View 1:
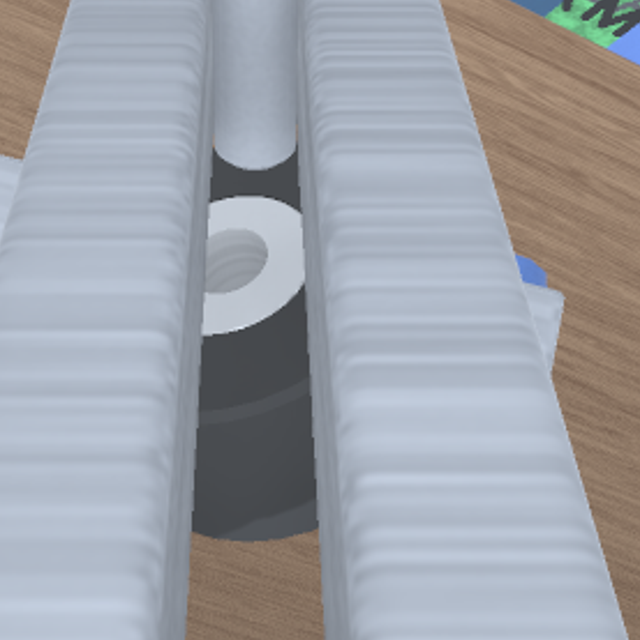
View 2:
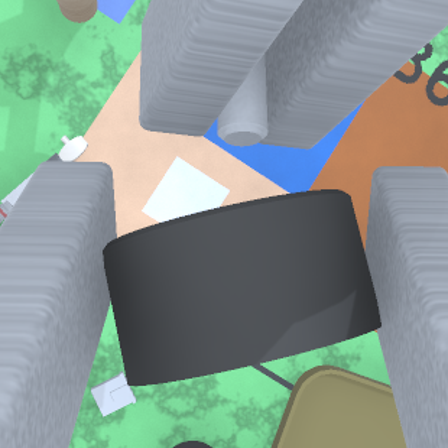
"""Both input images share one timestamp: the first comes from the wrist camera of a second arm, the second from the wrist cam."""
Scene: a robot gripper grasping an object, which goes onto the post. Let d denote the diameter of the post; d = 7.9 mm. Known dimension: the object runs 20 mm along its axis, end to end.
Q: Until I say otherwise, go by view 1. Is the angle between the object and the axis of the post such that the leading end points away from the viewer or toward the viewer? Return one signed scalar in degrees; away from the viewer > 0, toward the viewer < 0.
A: -7
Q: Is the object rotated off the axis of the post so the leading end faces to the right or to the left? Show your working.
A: Leading end at (226, 260)
10 mm back along its center line: (251, 324)
If it were straight, that would be at (227, 334)
The difference has a component of 24.0 px to the right
At about 9.42 px/mm, that's 24.0 / 9.42 = 2.5 mm
Its tail end leans asin(2.5 / 10) = 14° that way, so its leading end points to the left
So: Left
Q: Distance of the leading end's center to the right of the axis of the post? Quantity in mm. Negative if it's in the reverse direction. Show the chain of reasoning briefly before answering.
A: Leading end at (226, 260), post at (255, 152)
Gap along the axis ≈ 13.5 mm
Pushed straight on, it lands at (225, 151)
Its miss has a component of 29.6 px to the left
Scale that way ≈ 10.29 px/mm
Offset = 29.6 / 10.29 = 2.9 mm
So: -2.9
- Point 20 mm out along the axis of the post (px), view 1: (255, 311)
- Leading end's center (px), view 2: (225, 220)
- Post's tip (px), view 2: (242, 139)
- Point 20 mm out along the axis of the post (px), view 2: (246, 264)
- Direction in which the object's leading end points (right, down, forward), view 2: [-0.22, -0.96, 0.15]
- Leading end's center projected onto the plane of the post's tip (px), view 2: (224, 137)
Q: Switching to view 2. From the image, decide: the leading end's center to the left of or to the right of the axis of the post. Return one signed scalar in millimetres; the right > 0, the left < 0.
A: -2.8
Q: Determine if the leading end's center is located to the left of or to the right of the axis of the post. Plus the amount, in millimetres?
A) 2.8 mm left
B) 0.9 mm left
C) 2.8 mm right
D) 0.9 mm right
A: A
